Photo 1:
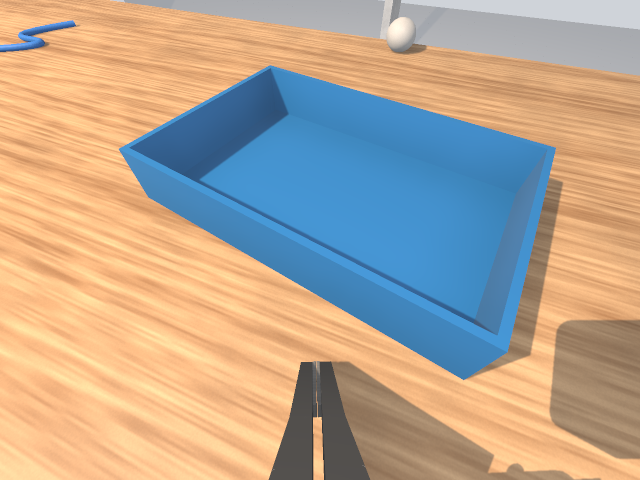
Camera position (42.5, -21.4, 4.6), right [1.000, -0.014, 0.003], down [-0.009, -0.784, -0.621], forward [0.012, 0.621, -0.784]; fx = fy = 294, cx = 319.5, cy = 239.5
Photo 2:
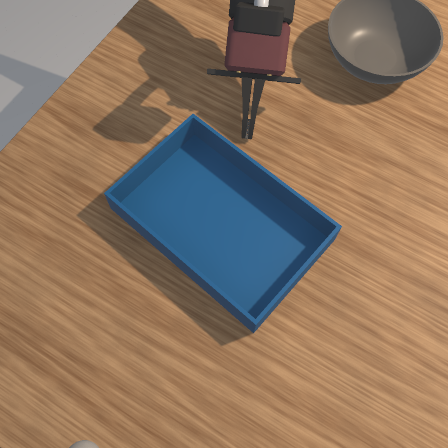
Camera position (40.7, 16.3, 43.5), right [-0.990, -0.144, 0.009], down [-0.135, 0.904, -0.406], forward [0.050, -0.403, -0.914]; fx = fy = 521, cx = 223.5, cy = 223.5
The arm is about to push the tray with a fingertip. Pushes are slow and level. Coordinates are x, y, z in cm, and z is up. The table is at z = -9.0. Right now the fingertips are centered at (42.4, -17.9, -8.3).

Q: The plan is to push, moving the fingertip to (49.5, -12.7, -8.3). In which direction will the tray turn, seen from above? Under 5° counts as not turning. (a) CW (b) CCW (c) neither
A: b
